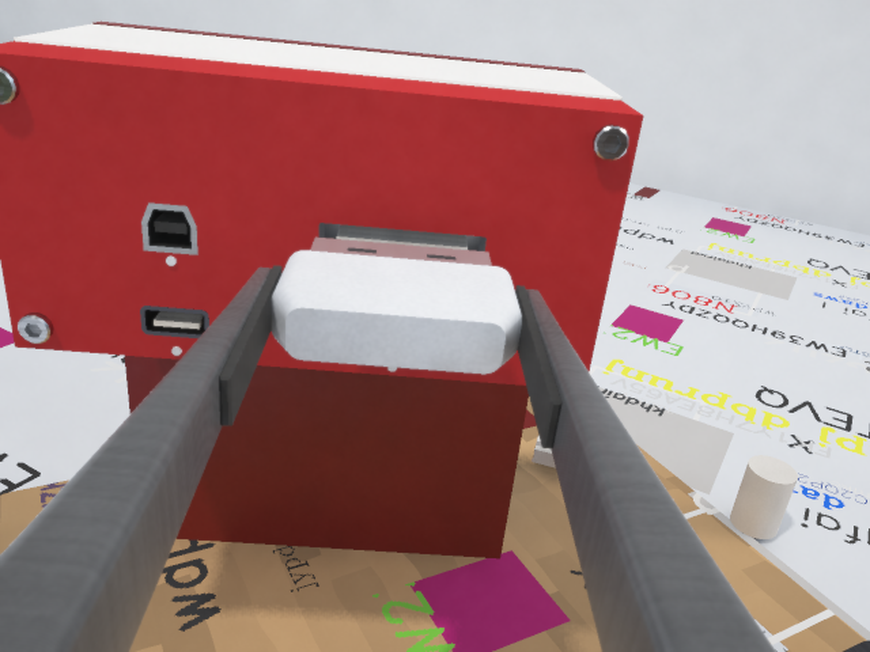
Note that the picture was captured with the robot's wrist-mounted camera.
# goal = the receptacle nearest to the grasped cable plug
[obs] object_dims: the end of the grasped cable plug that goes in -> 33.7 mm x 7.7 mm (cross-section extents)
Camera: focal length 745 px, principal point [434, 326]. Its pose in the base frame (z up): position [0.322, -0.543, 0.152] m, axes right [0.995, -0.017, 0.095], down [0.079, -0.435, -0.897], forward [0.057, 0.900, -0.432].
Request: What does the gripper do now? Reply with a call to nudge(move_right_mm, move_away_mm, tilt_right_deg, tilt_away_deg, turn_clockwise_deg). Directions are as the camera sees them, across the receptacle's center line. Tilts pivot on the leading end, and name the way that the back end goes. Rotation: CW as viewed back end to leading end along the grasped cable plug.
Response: nudge(0.0, 0.0, 0, 0, 0)

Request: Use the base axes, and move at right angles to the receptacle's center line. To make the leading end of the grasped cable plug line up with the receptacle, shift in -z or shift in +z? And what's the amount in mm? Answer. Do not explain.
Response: 0.0 mm

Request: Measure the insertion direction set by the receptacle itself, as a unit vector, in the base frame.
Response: [0.00, 1.00, 0.00]

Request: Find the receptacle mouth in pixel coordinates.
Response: [401, 248]

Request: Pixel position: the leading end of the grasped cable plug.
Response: [401, 262]

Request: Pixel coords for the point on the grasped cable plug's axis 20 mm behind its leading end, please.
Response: [398, 304]

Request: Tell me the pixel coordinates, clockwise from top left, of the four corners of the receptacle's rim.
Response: [319, 222], [486, 237], [481, 273], [317, 260]

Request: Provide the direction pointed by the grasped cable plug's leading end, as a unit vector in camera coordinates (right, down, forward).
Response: [-0.02, -0.43, 0.90]

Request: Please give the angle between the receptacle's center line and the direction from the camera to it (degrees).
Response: 20

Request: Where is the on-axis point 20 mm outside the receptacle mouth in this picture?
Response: [399, 286]

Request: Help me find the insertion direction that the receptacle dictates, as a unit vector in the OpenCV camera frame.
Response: [-0.02, -0.43, 0.90]

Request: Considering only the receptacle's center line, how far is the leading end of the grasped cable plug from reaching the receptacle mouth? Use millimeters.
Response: 8.0 mm

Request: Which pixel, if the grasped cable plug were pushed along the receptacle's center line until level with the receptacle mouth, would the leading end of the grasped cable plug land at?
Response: [401, 248]

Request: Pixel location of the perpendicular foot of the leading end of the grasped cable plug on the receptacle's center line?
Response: [401, 262]
